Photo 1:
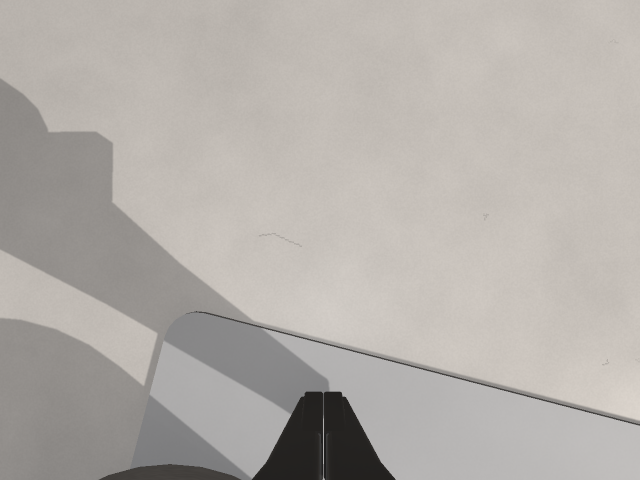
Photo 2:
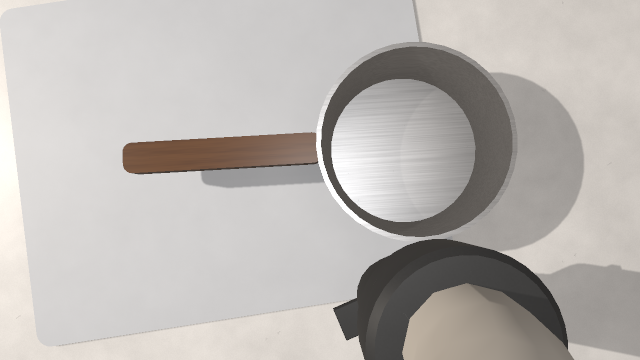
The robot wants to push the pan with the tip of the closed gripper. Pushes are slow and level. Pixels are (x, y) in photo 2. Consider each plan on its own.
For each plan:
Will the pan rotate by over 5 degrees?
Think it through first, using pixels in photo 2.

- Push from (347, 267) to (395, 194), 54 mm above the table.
Center of mass: (395, 147)
Looking along the push, its line passes 16 mm right of the center of mass.
Pushing on the right turns it counterclockwise.
Answer: Yes

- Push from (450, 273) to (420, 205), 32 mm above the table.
Center of mass: (395, 147)
Looking along the push, its line passes 2 mm left of the center of mass.
That leaves almost no lever to turn it.
Answer: No

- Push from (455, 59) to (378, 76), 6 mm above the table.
Center of mass: (395, 147)
Looking along the push, its line passes 62 mm right of the center of mass.
Pushing on the right turns it counterclockwise.
Answer: Yes

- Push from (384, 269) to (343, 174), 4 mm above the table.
Center of mass: (395, 147)
Looking along the push, its line passes 44 mm left of the center of mass.
Pushing on the left turns it clockwise.
Answer: Yes

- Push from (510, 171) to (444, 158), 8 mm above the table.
Center of mass: (395, 147)
Looking along the push, its line passes 1 mm right of the center of mass.
That leaves almost no lever to turn it.
Answer: No

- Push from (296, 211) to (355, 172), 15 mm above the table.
Center of mass: (395, 147)
Looking along the push, its line passes 1 mm left of the center of mass.
That leaves almost no lever to turn it.
Answer: No

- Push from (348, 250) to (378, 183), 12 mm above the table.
Center of mass: (395, 147)
Looking along the push, its line passes 1 mm right of the center of mass.
That leaves almost no lever to turn it.
Answer: No
